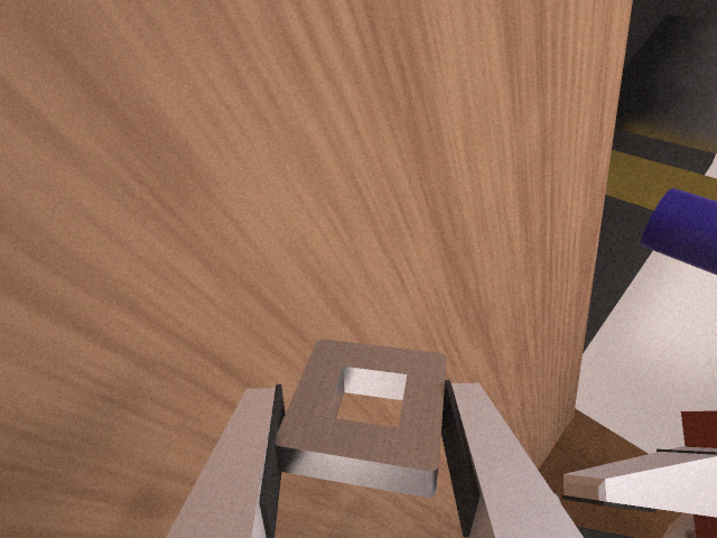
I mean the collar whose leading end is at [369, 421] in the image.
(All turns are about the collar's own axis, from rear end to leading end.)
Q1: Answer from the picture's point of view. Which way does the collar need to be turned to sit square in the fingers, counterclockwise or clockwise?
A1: Counterclockwise
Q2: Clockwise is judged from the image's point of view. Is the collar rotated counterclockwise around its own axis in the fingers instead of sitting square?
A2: No
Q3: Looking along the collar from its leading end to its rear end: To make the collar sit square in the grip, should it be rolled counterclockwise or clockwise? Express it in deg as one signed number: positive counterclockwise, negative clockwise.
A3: -14
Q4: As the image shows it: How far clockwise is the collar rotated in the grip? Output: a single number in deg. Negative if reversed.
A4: 14
